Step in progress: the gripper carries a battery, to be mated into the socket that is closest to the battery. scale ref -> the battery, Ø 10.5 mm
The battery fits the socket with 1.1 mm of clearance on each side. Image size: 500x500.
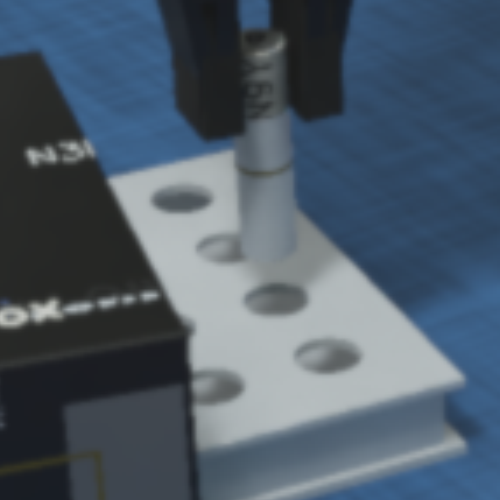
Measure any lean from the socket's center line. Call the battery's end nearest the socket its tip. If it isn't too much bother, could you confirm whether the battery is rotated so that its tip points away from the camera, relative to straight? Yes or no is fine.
Yes
